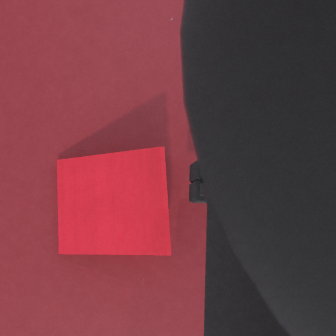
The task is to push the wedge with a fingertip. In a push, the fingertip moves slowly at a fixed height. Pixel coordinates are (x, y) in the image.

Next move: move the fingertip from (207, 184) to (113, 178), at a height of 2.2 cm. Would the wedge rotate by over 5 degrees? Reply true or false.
true
